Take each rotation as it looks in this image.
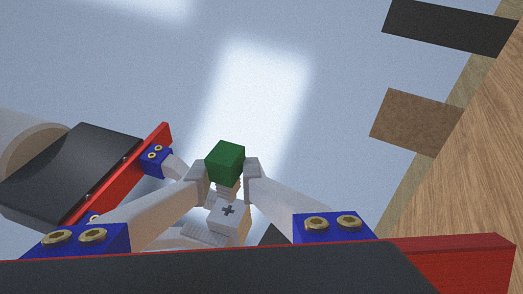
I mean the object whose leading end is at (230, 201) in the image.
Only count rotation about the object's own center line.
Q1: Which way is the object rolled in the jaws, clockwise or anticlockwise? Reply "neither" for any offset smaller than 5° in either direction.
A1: Clockwise
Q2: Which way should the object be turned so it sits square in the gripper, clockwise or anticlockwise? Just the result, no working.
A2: Anticlockwise
